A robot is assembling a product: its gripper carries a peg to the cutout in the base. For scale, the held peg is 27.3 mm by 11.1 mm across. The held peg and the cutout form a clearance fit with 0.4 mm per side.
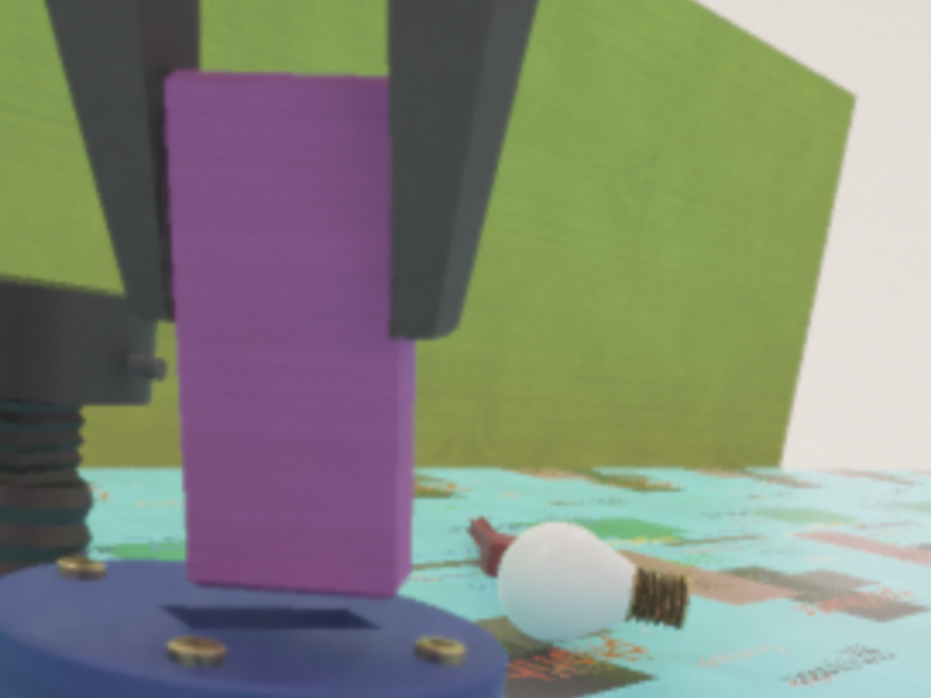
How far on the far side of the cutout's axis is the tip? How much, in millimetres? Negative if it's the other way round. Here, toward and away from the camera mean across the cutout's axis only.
-4

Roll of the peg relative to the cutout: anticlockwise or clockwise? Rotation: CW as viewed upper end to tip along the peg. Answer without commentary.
Clockwise

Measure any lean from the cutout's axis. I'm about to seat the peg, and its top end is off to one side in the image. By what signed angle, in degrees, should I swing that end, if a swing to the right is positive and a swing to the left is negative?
7°

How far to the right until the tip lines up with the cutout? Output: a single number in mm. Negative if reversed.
-3

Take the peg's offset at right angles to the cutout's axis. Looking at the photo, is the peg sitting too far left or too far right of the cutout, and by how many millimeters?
Too far right, 3 mm

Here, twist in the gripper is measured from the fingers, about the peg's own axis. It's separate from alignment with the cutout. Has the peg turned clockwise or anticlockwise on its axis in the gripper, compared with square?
Anticlockwise

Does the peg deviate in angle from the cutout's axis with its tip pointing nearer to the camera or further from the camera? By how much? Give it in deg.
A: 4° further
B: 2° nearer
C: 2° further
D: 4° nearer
A

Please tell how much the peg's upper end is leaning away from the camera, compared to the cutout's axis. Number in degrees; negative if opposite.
-4
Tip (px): (301, 584)
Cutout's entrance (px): (273, 618)
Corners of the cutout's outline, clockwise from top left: (157, 605), (346, 608), (385, 630), (191, 628)
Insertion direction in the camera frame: [-0.15, 0.95, 0.28]
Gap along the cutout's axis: 6 mm
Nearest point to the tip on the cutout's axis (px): (278, 576)
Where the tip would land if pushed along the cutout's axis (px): (296, 627)
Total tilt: 8°
